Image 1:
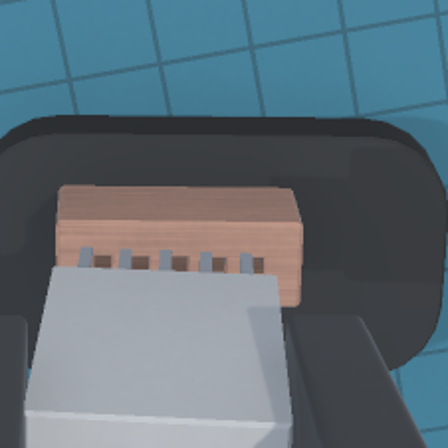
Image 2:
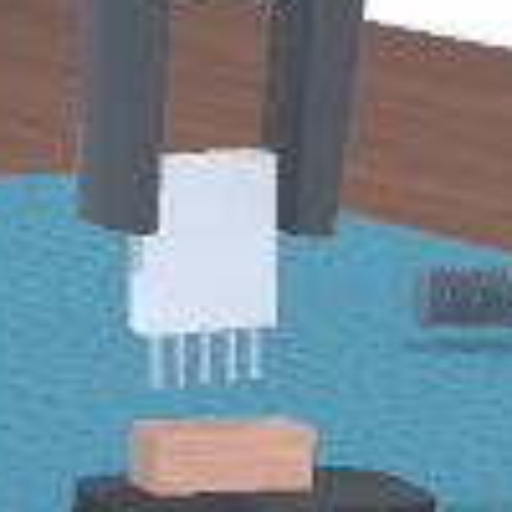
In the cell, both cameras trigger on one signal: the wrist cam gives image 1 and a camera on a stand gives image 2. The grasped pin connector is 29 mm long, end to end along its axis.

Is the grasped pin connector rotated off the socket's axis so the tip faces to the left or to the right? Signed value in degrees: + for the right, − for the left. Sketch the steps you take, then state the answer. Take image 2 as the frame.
Tip at (204, 383)
20 mm back along its center line: (203, 227)
If it were straight, that would be at (212, 227)
The difference has a component of 8.8 px to the left
At about 7.78 px/mm, that's 8.8 / 7.78 = 1.1 mm
Its back end leans asin(1.1 / 20) = 3° that way, so its tip points to the right
So: 3
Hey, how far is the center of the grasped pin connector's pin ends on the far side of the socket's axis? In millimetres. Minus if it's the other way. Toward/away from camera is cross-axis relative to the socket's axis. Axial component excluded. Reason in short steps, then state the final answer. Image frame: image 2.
Image 2: tip at (204, 383), socket at (223, 423)
Image 1: tip at (165, 255), socket at (178, 265)
Let g be the gap along the axis, d the offset away from image 2's camera, and s the offset to the right in image 2
s ≈ -2.7 mm
In image 2 it looks 5.0 mm out along the axis: 0.98 g + 0.18 d = 5.0
In image 1 it looks -1.0 mm out along the axis: 0.46 g - 0.76 d + 0.45 s = -1.0
Solving: g = 4.6 mm, d = 2.5 mm
So: 2.5
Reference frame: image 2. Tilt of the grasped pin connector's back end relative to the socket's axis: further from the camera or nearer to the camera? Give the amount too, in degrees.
Nearer, 1°
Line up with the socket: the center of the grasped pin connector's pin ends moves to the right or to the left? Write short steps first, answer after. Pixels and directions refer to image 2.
Tip at (204, 383), socket at (223, 423)
Gap along the axis ≈ 4.6 mm
Pushed straight in, it lands at (203, 419)
Its miss has a component of 20.5 px to the left
Scale that way ≈ 7.67 px/mm
Offset = 20.5 / 7.67 = 2.7 mm
So: Right
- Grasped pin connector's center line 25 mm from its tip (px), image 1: (157, 414)
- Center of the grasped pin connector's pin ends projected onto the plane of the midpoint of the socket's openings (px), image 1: (164, 232)
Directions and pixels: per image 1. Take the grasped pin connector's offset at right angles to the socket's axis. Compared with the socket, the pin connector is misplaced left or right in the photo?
Left
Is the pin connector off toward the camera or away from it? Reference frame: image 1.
toward
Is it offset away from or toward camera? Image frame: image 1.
Toward
